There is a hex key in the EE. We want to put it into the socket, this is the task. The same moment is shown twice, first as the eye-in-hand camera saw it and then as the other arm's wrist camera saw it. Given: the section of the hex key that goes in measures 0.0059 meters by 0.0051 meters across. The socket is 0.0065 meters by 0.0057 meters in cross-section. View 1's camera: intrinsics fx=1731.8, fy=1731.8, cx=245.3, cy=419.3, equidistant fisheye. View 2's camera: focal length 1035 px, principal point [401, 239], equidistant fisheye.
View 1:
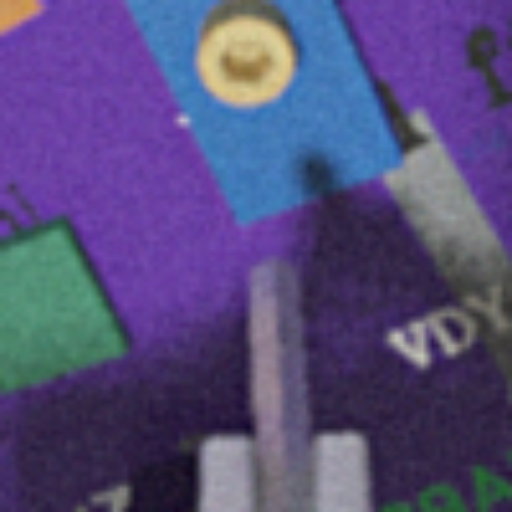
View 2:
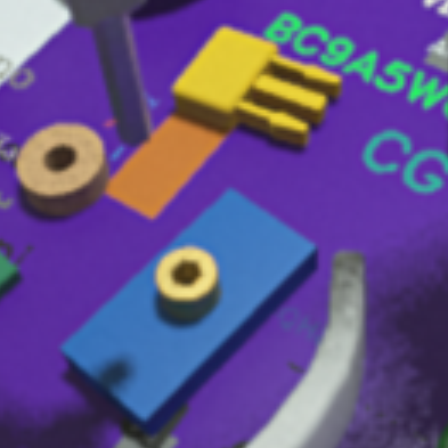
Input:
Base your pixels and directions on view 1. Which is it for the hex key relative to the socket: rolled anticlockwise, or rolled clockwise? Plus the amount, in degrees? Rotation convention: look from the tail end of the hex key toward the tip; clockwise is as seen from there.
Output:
Can't tell exactly from this view: probably between 35 degrees clockwise and 7 degrees clockwise. A closer look or another angle would help.
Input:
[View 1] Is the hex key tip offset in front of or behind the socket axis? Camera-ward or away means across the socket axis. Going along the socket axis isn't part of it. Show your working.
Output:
View 1: tip at [273, 278], socket at [246, 63]
View 2: tip at [136, 135], socket at [186, 273]
Let g be the gap along the axis, d the offset away from view 1's camera, and s the offset to the right in view 1
s ≈ 2.6 mm
In view 1 it looks 23.1 mm out along the axis: 0.43 g + 0.9 d - 0.01 s = 23.1
In view 2 it looks 23.6 mm out along the axis: 0.56 g - 0.17 d - 0.81 s = 23.6
Solving: g = 46.9 mm, d = 3.3 mm
Final answer: behind
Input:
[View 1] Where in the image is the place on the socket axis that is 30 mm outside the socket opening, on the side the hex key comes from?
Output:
[247, 176]
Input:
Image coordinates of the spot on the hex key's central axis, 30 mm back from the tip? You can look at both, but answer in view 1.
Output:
[283, 450]
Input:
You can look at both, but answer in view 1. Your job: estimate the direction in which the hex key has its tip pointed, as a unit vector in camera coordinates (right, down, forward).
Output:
[-0.02, -0.60, 0.80]
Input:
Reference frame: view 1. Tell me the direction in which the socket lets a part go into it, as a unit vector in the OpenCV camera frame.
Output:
[-0.01, -0.61, 0.79]
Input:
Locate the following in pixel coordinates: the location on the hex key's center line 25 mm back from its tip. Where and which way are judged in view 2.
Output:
[110, 24]
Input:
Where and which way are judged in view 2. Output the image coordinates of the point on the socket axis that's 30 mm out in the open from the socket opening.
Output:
[163, 180]
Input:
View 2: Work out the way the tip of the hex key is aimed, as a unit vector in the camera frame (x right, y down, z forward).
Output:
[-0.04, 0.56, 0.83]
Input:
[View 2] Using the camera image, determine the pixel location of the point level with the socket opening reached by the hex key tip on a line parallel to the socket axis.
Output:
[176, 289]
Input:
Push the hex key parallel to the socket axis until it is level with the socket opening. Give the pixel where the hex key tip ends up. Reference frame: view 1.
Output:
[266, 85]
